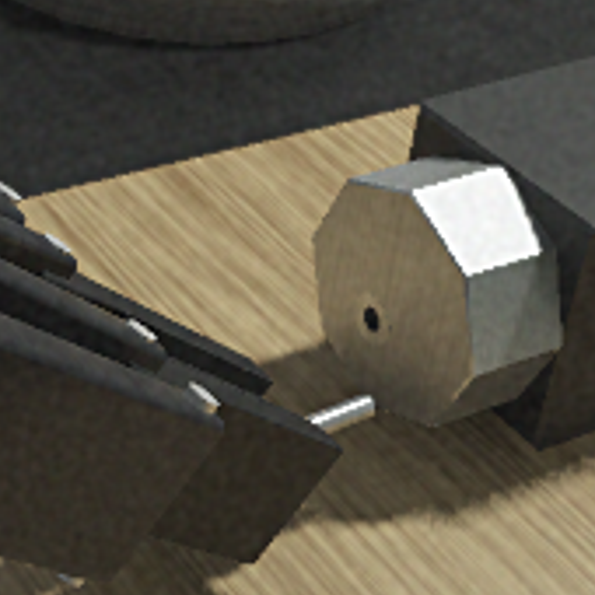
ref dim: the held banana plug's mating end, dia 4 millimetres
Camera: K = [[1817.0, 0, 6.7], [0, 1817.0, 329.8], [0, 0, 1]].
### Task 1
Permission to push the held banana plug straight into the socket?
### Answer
Not yet. Tilt the held banana plug's back end 2.5° up in the image, pivoting on its leading end. Move the held banana plug 13.5 mm up in the image and 12.3 mm away from the camera. Then slide it straight in.
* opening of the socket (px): (372, 319)
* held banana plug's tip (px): (369, 405)
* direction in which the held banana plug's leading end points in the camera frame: [0.86, -0.29, 0.42]
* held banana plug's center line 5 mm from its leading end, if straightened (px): (344, 413)
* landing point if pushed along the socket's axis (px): (438, 381)
